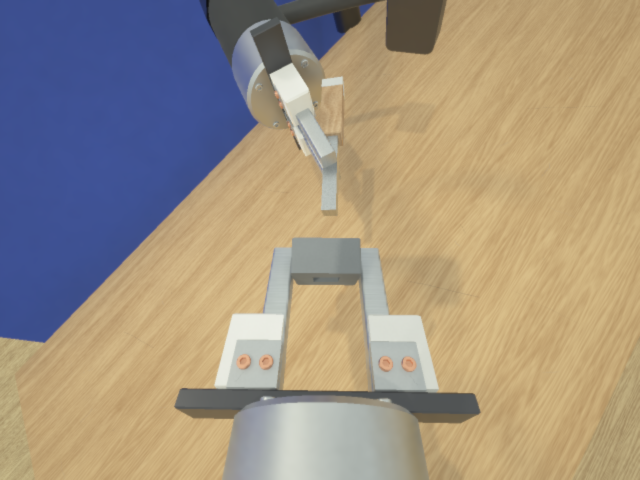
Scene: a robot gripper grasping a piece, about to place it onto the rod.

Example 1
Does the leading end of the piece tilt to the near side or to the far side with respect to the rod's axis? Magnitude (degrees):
Near side, 1 degree
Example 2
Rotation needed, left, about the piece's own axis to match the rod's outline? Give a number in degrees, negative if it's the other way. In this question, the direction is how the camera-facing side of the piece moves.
10
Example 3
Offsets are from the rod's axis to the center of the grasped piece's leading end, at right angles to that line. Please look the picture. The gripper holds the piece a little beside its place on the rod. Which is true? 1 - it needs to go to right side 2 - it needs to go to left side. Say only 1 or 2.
1
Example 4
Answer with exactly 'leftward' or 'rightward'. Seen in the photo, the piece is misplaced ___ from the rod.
leftward
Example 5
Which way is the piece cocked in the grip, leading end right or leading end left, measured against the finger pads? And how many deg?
0 degrees
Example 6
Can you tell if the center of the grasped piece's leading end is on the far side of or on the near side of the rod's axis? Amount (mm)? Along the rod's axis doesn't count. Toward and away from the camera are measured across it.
Near side, 9.2 mm
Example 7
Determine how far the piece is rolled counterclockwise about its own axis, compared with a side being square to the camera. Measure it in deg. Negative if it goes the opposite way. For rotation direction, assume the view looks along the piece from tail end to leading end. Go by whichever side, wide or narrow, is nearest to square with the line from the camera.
0
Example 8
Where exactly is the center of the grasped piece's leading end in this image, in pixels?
(326, 247)
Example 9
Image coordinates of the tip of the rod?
(329, 212)
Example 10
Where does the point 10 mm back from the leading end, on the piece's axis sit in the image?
(326, 266)
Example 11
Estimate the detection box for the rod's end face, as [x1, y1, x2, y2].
[321, 209, 337, 216]
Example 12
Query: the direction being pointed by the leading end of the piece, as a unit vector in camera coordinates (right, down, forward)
[0.01, -0.95, 0.32]
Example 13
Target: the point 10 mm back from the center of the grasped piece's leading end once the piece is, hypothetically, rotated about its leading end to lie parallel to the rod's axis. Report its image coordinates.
(325, 266)
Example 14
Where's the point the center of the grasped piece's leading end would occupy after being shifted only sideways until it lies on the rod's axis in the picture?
(328, 252)
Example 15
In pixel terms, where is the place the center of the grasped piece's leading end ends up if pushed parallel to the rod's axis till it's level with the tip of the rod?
(327, 205)
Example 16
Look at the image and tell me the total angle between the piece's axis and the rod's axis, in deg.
2 degrees
